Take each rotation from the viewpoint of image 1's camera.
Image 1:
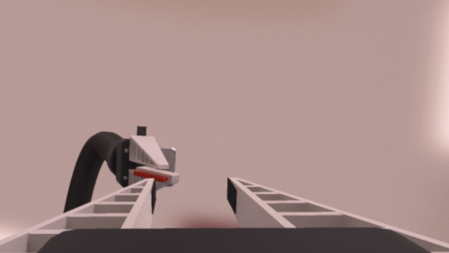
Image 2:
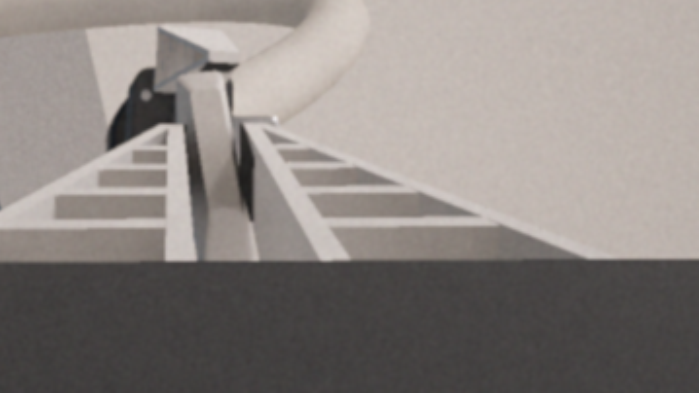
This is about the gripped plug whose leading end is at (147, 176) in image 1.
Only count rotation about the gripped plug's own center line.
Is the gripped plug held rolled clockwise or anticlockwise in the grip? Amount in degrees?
7° clockwise

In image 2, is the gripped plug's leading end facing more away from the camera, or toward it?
Away
